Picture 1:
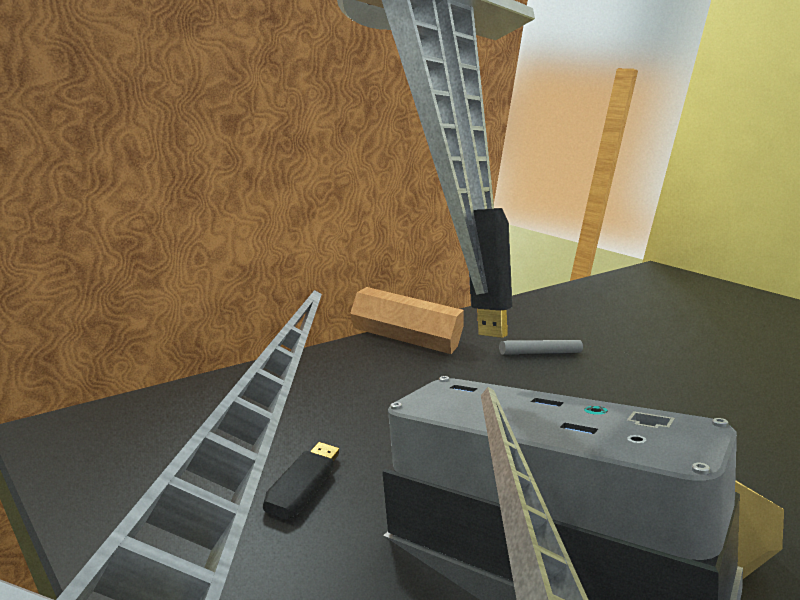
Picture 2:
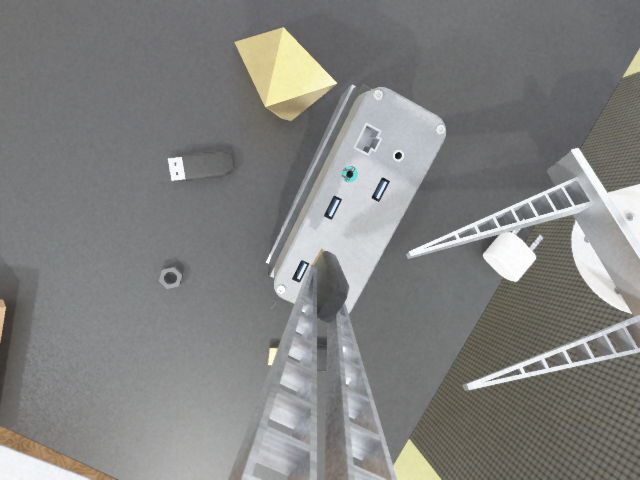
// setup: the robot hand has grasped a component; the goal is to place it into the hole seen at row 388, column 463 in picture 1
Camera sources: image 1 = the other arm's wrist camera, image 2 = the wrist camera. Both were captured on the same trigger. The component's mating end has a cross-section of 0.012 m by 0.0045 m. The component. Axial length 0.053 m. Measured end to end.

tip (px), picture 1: [492, 335]
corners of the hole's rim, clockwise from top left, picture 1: [448, 388], [454, 384], [478, 388], [472, 392]
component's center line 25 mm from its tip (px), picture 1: [489, 277]
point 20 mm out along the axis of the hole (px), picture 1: [460, 345]
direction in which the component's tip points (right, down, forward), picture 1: [0.08, 0.98, 0.18]
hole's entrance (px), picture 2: [300, 271]
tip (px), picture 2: [319, 260]
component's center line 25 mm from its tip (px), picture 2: [324, 278]
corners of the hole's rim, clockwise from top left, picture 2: [301, 259], [309, 263], [299, 282], [291, 279]
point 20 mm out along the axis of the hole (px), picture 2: [302, 284]
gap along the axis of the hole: 26.3 mm
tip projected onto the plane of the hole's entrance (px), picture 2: [314, 245]
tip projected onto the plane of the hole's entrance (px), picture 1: [496, 394]
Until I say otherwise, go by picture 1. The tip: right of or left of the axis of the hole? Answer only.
right
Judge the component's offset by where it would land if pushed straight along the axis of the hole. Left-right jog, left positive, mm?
14.1 mm
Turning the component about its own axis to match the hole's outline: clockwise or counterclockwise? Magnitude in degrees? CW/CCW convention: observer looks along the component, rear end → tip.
5° counterclockwise
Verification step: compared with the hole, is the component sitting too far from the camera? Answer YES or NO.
NO
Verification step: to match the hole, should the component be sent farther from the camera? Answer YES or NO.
YES
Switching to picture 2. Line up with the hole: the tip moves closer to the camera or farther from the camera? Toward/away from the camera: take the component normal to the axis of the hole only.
farther
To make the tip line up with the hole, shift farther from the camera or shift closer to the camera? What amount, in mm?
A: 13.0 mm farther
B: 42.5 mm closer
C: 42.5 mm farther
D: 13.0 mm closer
A
